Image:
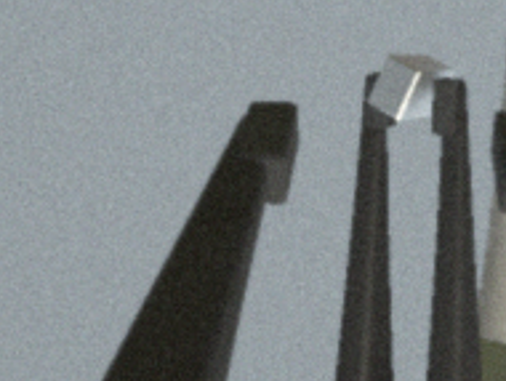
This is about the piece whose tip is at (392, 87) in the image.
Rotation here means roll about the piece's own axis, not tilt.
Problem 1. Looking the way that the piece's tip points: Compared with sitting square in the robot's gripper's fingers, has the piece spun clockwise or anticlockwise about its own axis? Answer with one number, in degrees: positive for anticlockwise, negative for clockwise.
+23
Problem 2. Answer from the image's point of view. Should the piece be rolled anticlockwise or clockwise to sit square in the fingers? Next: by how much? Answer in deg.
23° anticlockwise
